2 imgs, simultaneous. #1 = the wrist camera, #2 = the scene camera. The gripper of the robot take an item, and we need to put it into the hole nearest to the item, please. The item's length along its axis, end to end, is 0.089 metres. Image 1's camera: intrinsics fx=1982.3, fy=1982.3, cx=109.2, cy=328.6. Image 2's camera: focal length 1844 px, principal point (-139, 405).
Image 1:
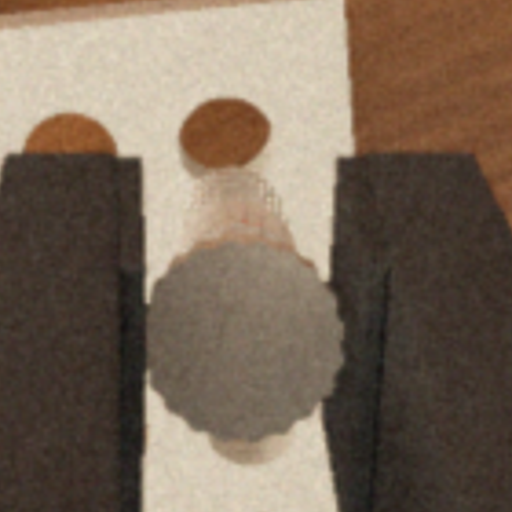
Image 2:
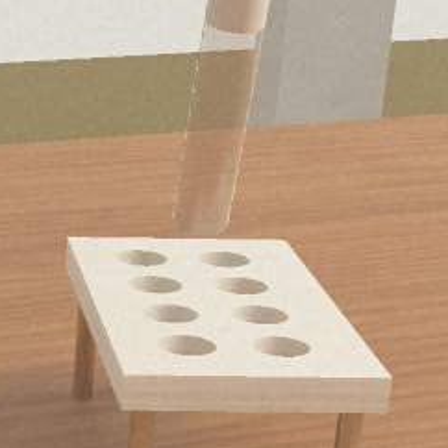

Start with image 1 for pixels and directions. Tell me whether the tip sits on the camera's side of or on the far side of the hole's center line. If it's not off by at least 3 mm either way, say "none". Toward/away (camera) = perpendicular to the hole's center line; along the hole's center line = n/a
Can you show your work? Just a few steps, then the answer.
Image 1: tip at (233, 215), hole at (226, 143)
Image 2: tip at (199, 223), hole at (186, 345)
Let g be the gap along the axis, d the offset away from image 1's camera, and s the offset to the right in image 1
s ≈ -0.2 mm
In image 1 it looks 8.0 mm out along the axis: 0.31 g + 0.95 d = 8.0
In image 2 it looks 24.6 mm out along the axis: 0.94 g + 0.33 d - 0.08 s = 24.6
Solving: g = 26.2 mm, d = -0.1 mm
Answer: none
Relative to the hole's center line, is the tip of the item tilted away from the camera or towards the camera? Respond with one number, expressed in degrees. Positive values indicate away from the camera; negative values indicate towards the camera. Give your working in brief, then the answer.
If it were straight, the item would be seen about 20° from end-on
It's seen about 6° from end-on
Its back end leans 20 - 6 = 14° towards the camera, so its tip points away from the camera
Answer: 14
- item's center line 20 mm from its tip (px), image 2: (214, 134)
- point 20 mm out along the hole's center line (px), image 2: (195, 252)
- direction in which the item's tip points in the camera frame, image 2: [-0.04, 0.80, 0.60]
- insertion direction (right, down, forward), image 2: [-0.02, 0.92, 0.38]
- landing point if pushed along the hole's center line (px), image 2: (188, 345)
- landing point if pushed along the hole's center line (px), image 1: (224, 143)
